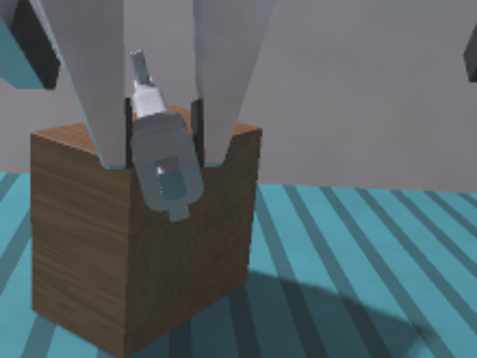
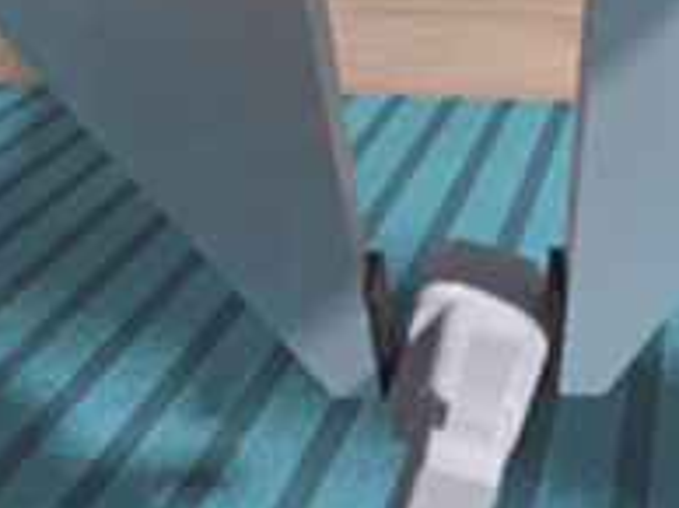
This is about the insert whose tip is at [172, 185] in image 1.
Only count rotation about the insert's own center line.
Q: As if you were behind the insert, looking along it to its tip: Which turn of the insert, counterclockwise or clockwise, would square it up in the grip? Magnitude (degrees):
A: Counterclockwise, 17°

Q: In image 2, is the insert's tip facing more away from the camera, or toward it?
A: Away

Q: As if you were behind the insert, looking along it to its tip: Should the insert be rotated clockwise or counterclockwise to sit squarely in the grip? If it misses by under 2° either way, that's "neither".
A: Counterclockwise

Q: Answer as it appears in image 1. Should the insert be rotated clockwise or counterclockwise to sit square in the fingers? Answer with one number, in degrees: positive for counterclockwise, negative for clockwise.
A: -17

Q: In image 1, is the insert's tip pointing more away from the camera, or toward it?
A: Toward

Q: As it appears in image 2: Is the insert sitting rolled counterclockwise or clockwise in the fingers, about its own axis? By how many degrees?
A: Clockwise, 17°
